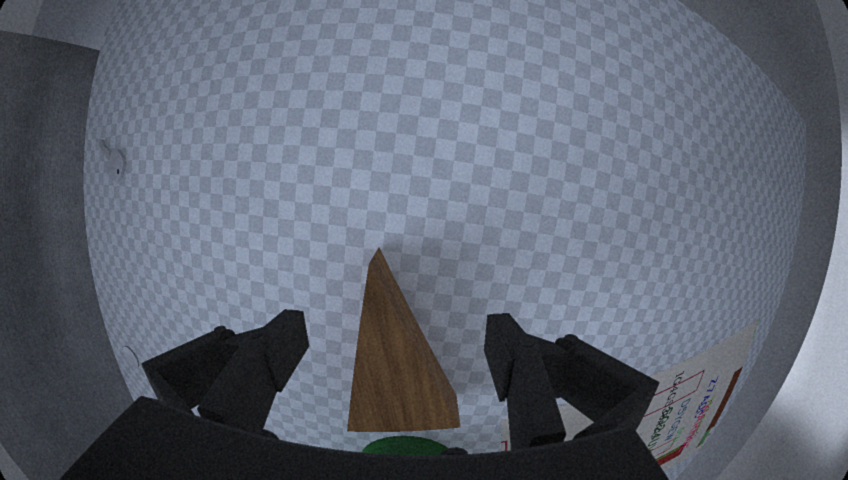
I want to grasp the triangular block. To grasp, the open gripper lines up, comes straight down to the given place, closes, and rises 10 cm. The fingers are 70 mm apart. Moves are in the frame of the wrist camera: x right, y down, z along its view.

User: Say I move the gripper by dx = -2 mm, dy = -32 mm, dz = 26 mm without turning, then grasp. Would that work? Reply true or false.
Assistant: true
